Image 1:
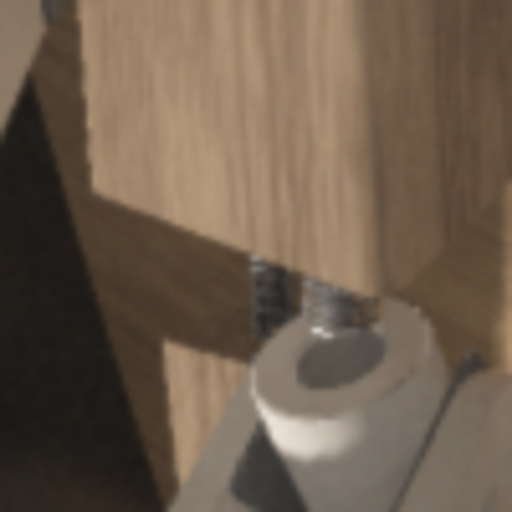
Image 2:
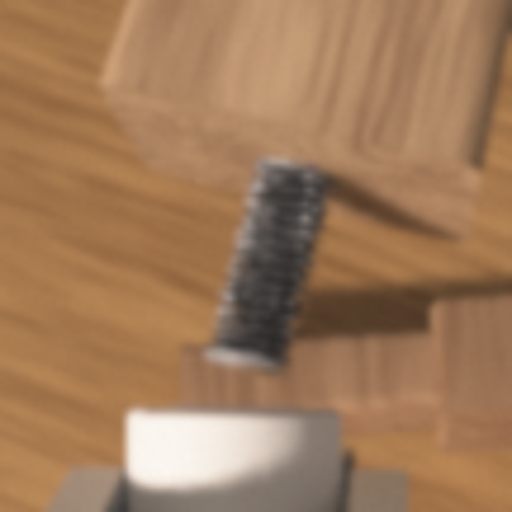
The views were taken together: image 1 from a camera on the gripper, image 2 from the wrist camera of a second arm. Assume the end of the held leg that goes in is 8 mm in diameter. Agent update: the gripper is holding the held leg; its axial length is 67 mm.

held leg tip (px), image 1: [344, 313]
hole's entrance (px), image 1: [338, 354]
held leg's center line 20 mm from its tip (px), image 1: [332, 142]
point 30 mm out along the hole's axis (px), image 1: [233, 103]
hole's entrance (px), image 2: [234, 409]
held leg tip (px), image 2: [246, 366]
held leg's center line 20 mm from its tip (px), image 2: [301, 156]
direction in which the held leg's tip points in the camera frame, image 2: [-0.23, 0.96, -0.12]
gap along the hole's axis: 3.8 mm
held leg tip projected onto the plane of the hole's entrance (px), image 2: [246, 409]
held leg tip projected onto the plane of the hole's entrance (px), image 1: [356, 342]
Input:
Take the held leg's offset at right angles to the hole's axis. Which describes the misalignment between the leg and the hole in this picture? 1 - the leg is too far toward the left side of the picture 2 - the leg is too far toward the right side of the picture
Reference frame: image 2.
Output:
2
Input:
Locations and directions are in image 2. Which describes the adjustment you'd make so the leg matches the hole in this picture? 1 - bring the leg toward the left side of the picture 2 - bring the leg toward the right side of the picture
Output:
1
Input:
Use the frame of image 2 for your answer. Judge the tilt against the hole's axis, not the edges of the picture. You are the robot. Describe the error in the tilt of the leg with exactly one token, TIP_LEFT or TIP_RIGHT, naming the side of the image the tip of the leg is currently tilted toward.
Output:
TIP_LEFT
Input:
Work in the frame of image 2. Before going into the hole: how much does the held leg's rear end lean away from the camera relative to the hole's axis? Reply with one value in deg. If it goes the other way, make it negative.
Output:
6
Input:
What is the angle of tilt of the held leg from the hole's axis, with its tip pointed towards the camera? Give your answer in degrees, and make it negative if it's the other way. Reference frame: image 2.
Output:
6
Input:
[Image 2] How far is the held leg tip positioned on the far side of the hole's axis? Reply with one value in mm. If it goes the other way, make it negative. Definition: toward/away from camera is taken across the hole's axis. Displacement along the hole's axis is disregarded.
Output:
1.8
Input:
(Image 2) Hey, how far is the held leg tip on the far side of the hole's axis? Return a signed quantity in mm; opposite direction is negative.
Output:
1.8
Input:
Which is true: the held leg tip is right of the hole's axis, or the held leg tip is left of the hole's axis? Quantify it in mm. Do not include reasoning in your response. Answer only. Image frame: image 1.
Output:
2.0 mm right
